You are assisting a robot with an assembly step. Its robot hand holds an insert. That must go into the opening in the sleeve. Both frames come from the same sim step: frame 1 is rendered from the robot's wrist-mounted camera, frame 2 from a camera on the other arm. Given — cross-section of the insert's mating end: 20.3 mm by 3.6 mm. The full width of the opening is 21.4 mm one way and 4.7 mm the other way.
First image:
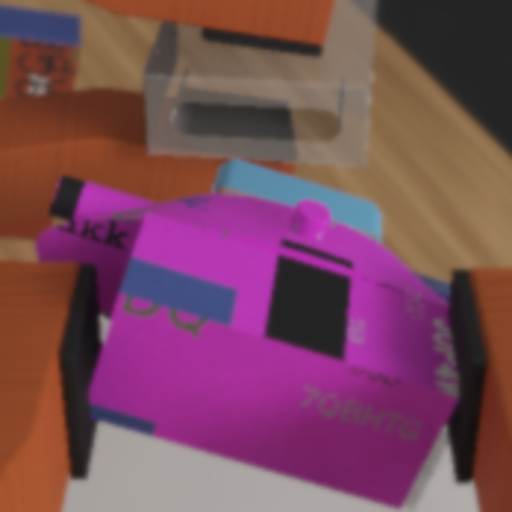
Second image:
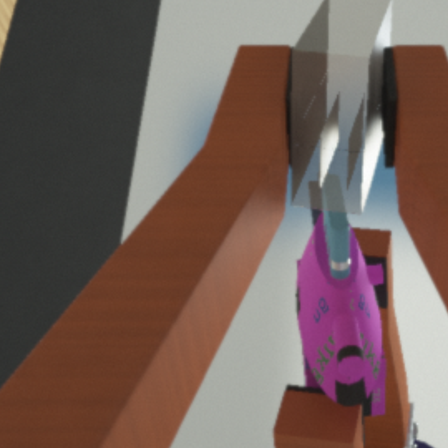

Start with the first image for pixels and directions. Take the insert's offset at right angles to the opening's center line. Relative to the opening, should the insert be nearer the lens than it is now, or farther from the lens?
Nearer

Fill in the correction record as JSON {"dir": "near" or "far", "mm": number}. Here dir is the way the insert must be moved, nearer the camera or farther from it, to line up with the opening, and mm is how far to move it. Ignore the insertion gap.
{"dir": "near", "mm": 1.3}

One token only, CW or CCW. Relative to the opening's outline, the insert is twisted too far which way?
CW

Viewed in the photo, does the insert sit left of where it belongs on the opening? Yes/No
No

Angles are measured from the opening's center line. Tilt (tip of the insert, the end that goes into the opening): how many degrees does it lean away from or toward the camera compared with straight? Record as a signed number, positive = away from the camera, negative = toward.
2°

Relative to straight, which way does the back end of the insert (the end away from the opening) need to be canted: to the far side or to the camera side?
Far side

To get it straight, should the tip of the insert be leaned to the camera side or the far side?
Lean it 2° to the camera side.

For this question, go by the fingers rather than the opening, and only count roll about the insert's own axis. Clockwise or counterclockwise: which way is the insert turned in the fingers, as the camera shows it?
clockwise
